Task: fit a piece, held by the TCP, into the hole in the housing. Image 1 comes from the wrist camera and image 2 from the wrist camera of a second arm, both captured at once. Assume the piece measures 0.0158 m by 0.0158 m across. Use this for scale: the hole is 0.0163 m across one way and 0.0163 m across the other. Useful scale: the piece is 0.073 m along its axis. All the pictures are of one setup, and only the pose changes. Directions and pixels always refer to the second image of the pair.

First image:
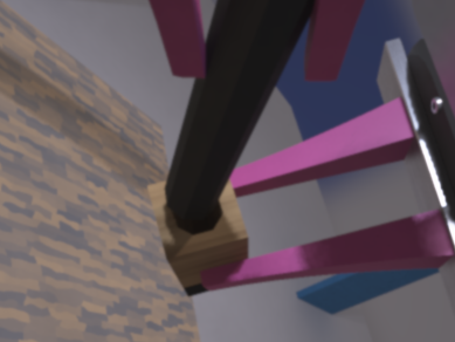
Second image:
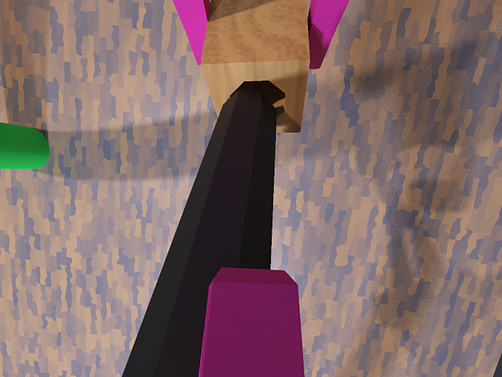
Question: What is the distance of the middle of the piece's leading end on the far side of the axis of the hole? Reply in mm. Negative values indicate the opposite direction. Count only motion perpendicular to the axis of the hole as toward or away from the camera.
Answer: 1

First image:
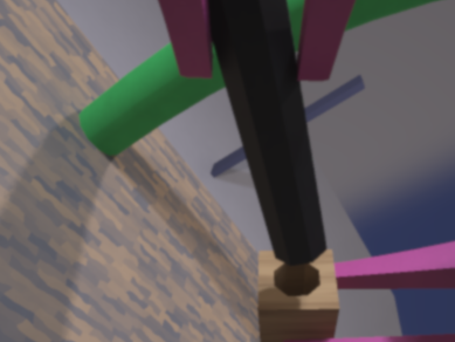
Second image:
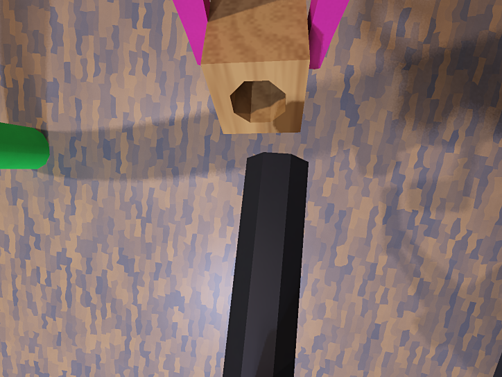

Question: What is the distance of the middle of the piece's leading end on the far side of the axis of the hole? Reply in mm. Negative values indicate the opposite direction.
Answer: -1

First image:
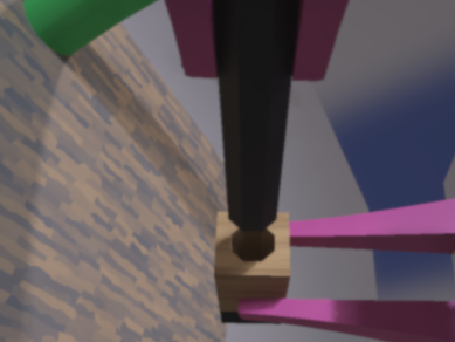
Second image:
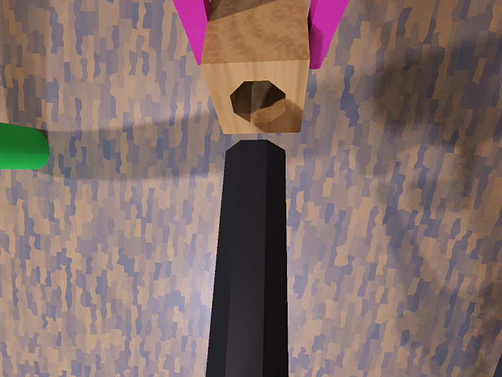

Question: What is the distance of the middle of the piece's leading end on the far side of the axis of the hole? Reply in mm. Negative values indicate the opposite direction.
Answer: 0

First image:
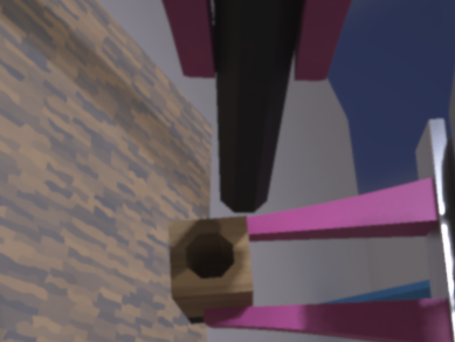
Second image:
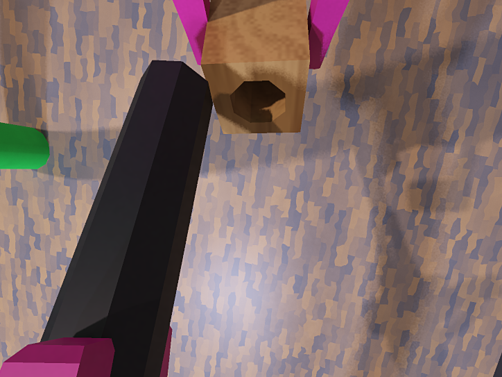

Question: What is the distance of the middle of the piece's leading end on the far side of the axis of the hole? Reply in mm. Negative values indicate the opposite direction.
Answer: -7
